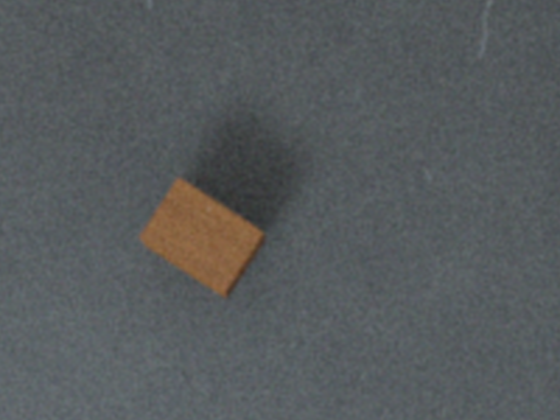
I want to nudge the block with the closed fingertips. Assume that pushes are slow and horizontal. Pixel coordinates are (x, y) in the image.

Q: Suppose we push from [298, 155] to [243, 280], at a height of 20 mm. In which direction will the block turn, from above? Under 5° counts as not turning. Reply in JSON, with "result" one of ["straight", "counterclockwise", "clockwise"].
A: {"result": "clockwise"}
